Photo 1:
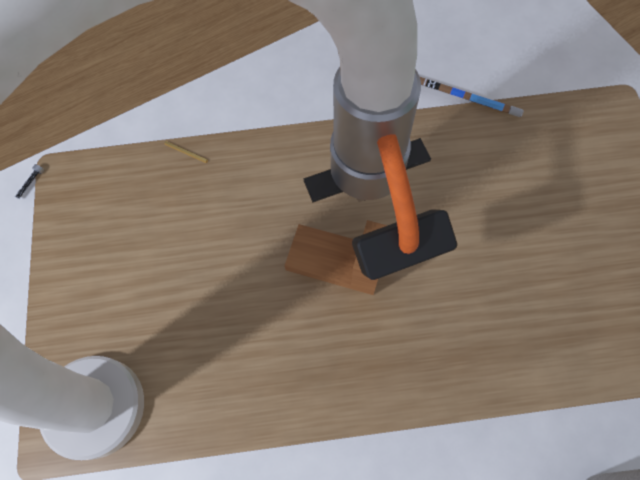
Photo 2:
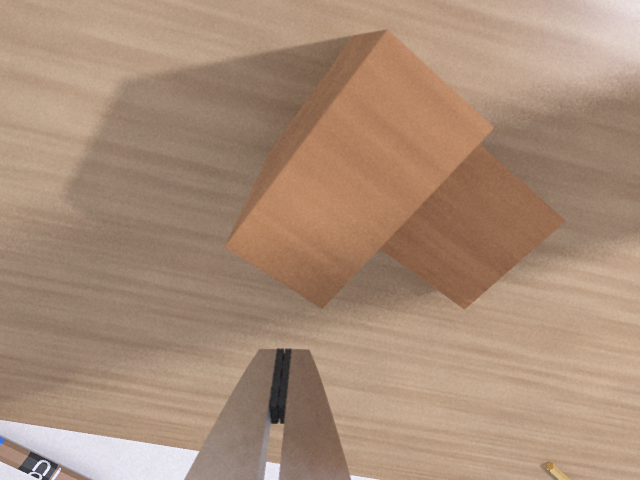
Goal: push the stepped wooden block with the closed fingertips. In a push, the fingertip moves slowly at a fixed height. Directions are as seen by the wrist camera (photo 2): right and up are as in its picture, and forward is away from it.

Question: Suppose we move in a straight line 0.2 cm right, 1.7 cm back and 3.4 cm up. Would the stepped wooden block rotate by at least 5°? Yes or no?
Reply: Yes

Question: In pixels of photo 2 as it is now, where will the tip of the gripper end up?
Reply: [287, 233]

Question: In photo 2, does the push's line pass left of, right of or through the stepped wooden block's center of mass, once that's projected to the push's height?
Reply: Left of it

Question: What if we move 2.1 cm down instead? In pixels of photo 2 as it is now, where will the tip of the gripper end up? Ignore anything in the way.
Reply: [284, 433]

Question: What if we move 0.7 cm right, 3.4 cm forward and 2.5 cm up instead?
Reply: [313, 259]

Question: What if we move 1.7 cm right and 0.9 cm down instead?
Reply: [347, 387]

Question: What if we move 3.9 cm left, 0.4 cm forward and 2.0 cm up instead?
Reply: [151, 284]

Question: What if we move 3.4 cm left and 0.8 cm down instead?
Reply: [162, 383]

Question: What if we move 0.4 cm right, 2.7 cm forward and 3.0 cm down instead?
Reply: [304, 419]

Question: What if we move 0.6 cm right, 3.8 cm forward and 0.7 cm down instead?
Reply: [309, 344]

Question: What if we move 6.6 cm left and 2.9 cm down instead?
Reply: [48, 461]
